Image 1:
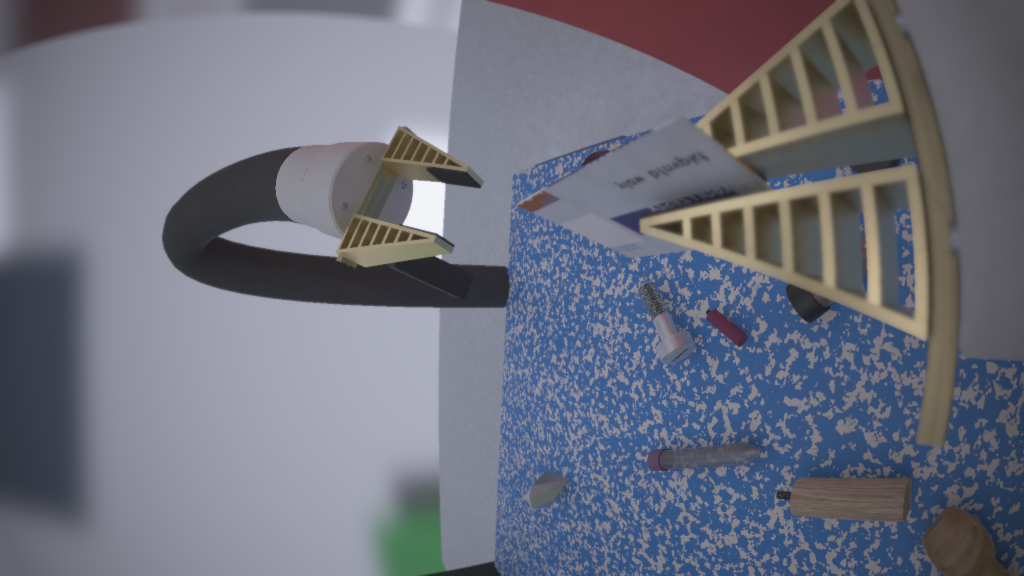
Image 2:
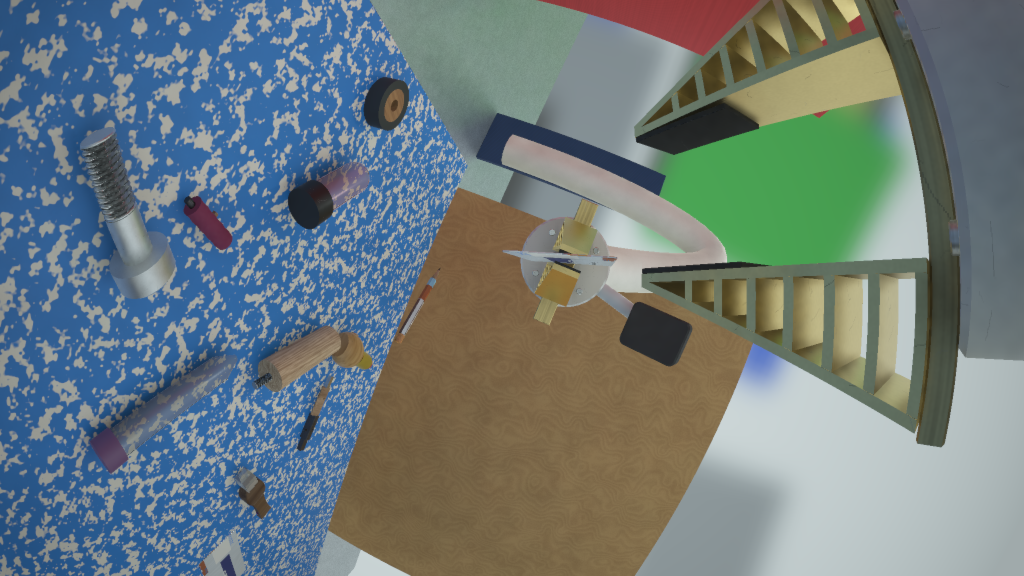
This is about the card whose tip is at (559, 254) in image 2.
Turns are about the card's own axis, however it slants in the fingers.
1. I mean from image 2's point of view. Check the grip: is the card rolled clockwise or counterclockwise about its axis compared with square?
counterclockwise

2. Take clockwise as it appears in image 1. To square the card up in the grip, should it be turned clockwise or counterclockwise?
counterclockwise

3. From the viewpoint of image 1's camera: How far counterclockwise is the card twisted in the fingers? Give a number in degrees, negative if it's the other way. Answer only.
-19
